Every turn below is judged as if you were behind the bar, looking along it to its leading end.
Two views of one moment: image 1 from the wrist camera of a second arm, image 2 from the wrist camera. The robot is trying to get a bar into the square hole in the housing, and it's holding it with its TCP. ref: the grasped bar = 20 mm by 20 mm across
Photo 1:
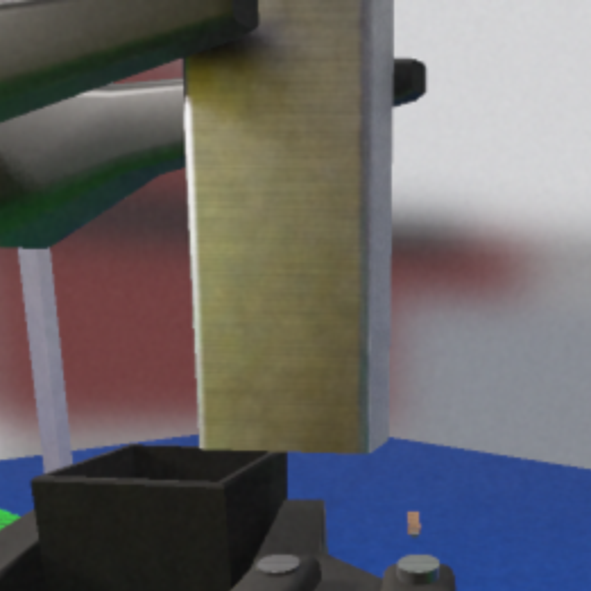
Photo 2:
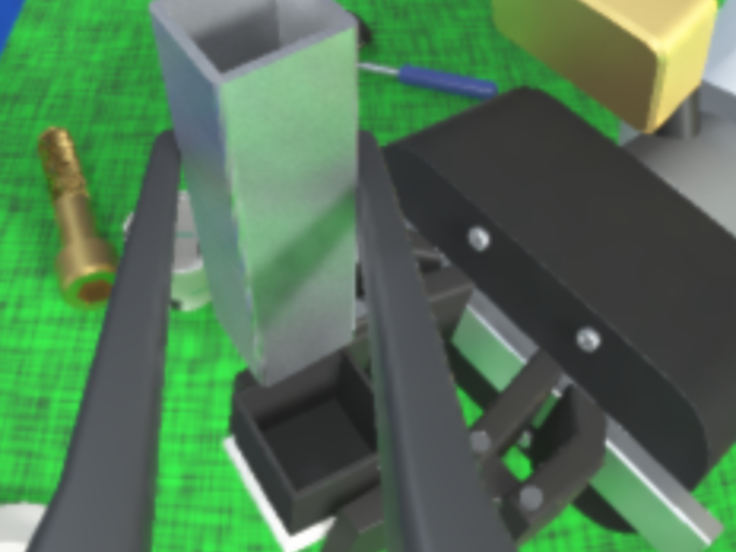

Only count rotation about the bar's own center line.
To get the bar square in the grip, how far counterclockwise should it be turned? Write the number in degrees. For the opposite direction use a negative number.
-29
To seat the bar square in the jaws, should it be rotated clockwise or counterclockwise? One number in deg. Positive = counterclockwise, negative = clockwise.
-29
